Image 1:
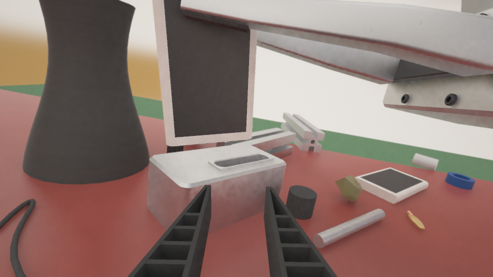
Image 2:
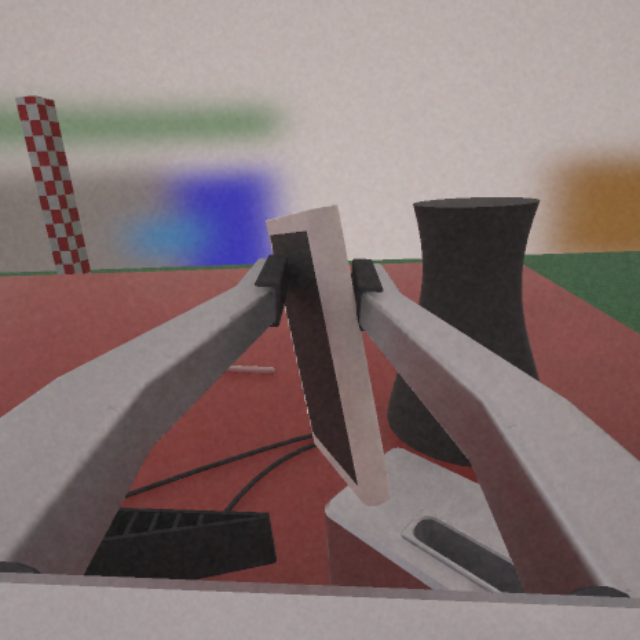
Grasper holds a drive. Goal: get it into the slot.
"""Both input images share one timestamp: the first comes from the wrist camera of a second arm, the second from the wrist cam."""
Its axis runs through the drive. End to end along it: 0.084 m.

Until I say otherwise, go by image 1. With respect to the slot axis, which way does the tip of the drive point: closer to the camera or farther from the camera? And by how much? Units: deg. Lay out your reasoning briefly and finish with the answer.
If it were straight, the drive would be seen about 73° from end-on
It's seen about 66° from end-on
Its tail end leans 73 - 66 = 7° closer to the camera, so its tip points farther from the camera
Final answer: Farther, 7°

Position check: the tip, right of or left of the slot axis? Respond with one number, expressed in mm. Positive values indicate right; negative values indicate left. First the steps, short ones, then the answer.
Tip at (210, 139), slot at (243, 159)
Gap along the axis ≈ 23.8 mm
Pushed straight in, it lands at (206, 178)
Its miss has a component of 34.0 px left
Scale that way ≈ 1.52 px/mm
Offset = 34.0 / 1.52 = 22.4 mm
Final answer: -22.4

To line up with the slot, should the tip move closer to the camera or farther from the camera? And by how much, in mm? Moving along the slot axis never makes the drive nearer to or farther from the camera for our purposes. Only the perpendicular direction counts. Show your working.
Image 1: tip at (210, 139), slot at (243, 159)
Image 2: tip at (347, 464), slot at (486, 563)
Let g be the gap along the axis, d the offset away from image 1's camera, and s the offset to the right in image 1
s ≈ -22.4 mm
In image 1 it looks 8.1 mm out along the axis: 0.94 g + 0.35 d + 0.02 s = 8.1
In image 2 it looks -44.9 mm across the axis (right is positive): 0.87 d + 0.49 s = -44.9
Solving: g = 23.6 mm, d = -39.0 mm
Final answer: Farther, 39.0 mm

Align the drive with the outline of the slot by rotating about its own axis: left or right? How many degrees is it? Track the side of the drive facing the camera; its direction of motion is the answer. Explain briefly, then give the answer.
Across its tip, its midline runs from (166, 143) to (250, 136)
Matched to the slot, that would run from (171, 150) to (242, 130)
So it's rolled about 24° left
Final answer: Right, 24°

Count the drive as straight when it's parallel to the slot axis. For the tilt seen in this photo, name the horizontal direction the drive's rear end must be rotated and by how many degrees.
Right, 6°

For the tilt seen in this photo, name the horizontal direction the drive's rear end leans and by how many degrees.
Left, 6°

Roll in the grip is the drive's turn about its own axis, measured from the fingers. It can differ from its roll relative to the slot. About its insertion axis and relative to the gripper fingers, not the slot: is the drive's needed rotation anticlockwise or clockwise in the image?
clockwise

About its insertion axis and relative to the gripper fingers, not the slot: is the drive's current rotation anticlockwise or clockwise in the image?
anticlockwise

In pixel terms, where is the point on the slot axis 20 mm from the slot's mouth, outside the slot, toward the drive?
(247, 133)

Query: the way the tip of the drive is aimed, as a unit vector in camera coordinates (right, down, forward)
[-0.05, 0.91, 0.41]

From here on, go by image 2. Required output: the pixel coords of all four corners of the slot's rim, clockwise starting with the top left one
(425, 513), (580, 600), (569, 631), (408, 532)

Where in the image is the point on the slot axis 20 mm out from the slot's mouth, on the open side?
(490, 510)

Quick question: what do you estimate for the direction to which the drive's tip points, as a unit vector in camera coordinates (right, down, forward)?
[0.19, 0.96, 0.19]

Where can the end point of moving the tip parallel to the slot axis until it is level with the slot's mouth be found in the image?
(350, 521)

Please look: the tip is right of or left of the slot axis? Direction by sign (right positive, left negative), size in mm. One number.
-43.9
